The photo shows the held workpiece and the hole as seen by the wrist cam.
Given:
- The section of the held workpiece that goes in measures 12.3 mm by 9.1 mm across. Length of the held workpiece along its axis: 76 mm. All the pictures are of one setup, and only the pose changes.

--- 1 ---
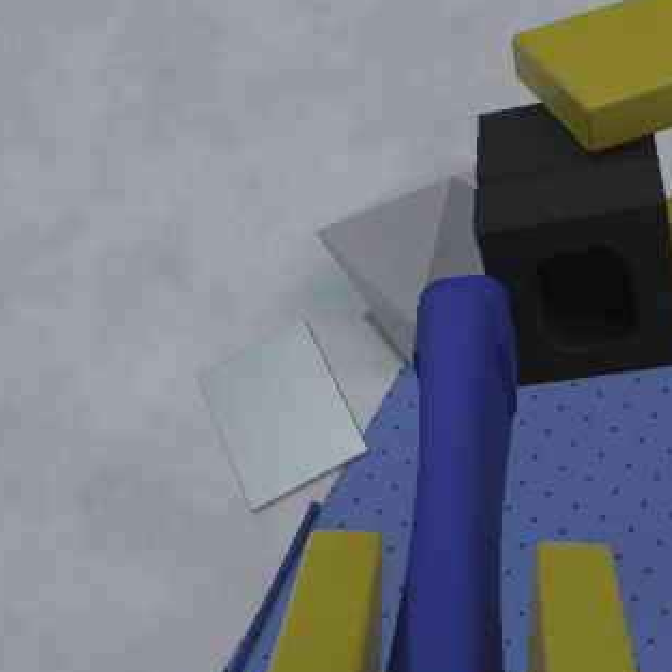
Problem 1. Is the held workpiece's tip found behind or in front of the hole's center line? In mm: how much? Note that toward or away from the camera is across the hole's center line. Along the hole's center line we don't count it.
2.0 mm behind
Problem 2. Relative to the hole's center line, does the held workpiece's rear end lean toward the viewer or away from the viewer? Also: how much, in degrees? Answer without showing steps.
0.0°
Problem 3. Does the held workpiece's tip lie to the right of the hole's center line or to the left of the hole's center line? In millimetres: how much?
11.8 mm left
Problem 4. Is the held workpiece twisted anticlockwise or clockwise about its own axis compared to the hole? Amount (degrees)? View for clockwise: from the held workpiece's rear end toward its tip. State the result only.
3.1° clockwise
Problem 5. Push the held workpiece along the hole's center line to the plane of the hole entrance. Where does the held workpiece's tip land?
(469, 319)

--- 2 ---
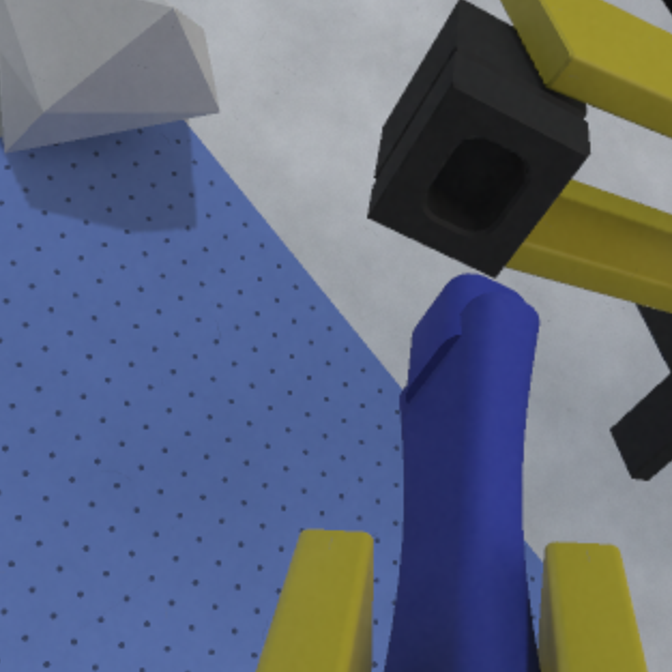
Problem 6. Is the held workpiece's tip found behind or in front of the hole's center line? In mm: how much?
0.0 mm
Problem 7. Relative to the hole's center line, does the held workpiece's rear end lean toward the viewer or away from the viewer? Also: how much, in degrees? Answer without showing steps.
0.1° away
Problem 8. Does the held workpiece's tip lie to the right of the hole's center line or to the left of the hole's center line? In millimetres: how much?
0.0 mm
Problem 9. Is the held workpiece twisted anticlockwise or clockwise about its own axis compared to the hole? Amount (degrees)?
0.0°
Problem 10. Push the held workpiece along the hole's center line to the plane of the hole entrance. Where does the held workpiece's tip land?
(475, 188)

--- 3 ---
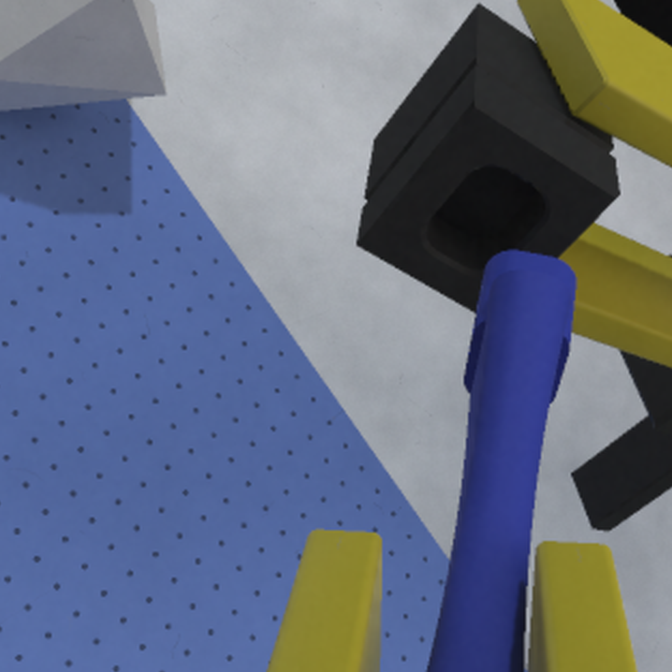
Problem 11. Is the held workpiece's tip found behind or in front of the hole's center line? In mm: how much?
3.0 mm behind
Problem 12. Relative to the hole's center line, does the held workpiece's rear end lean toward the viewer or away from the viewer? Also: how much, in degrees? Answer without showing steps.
5.5° away
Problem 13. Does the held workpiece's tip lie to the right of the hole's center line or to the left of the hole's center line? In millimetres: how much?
4.2 mm right
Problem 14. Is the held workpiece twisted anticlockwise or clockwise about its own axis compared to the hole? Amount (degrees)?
27.5° anticlockwise
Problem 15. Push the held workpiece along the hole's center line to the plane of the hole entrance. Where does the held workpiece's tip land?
(524, 246)

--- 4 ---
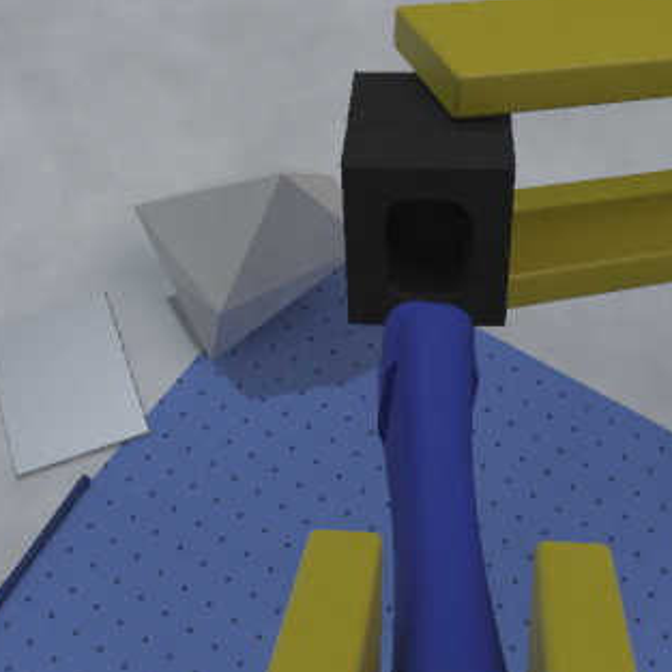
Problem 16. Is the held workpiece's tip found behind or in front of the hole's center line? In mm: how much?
4.4 mm behind
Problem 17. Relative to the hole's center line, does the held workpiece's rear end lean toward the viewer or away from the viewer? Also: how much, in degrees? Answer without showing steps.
2.8° toward
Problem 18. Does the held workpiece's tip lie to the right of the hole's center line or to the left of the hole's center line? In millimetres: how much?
0.0 mm
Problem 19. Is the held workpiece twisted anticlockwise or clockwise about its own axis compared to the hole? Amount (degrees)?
7.7° clockwise
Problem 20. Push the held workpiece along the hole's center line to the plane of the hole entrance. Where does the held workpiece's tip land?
(426, 283)

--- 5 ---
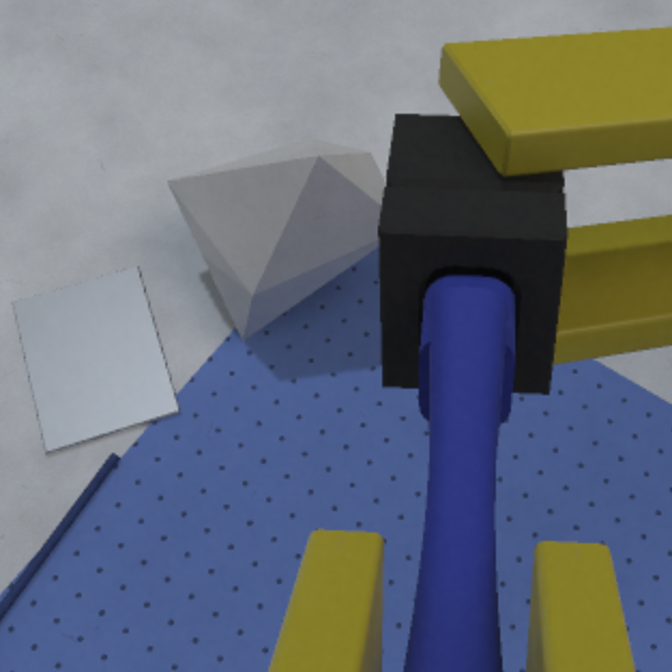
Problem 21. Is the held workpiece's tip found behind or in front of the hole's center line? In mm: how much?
0.0 mm
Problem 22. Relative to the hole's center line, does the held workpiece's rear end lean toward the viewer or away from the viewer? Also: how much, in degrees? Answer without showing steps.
0.0°
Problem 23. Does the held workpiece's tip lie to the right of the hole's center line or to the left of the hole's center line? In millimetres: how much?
0.0 mm
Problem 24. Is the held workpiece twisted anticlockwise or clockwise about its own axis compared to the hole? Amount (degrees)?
0.0°
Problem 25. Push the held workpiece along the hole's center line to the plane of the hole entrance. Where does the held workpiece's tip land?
(468, 318)

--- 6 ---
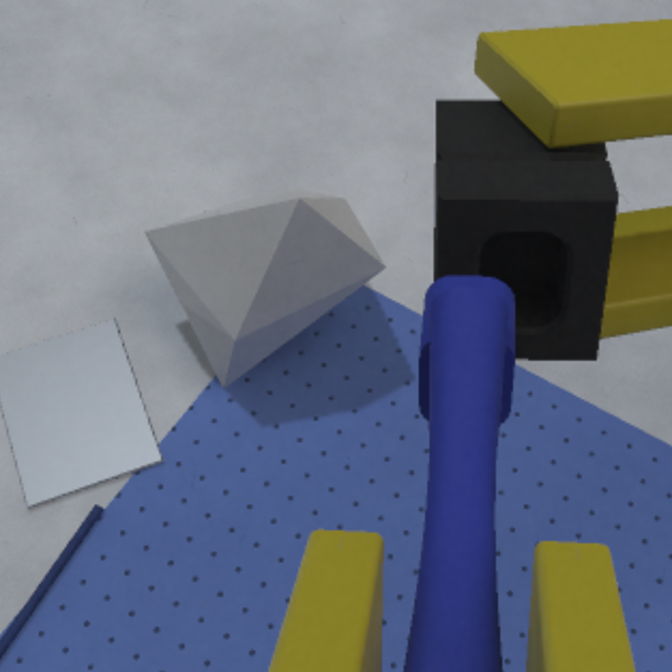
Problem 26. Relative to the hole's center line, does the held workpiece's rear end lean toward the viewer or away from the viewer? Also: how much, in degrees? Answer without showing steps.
3.2° away
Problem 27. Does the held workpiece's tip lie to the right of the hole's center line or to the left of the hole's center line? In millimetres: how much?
5.9 mm left
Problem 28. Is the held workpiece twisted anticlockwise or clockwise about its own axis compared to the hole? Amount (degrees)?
0.0°
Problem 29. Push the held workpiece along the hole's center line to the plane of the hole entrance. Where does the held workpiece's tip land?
(466, 284)

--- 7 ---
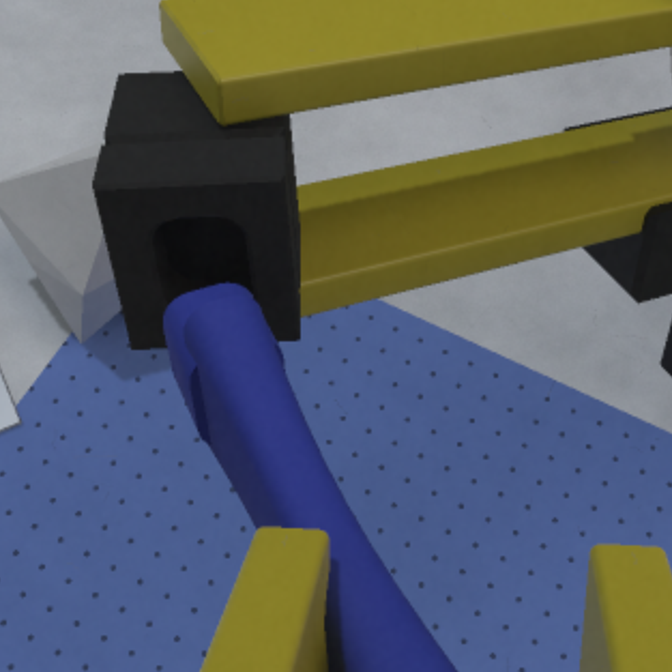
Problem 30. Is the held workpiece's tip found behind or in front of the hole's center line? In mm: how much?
2.5 mm behind
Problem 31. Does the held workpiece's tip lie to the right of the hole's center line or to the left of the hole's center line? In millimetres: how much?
1.3 mm right
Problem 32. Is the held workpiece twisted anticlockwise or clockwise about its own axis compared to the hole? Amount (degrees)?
0.5° clockwise
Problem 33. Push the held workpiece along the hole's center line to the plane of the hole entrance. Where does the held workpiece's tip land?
(214, 290)
